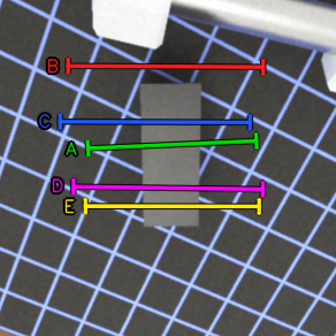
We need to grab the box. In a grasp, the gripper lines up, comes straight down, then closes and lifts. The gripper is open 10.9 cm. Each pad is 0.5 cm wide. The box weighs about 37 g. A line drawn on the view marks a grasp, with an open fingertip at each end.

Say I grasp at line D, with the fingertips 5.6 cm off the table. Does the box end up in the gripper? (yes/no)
yes
